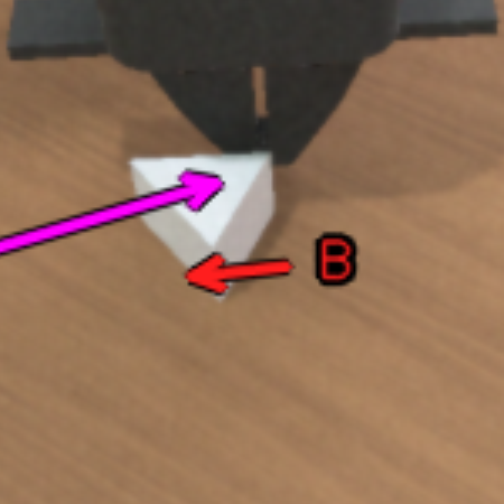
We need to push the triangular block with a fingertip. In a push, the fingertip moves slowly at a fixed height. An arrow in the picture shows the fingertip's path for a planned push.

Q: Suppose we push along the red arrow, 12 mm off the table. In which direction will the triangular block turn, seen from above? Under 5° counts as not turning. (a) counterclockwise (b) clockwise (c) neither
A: b
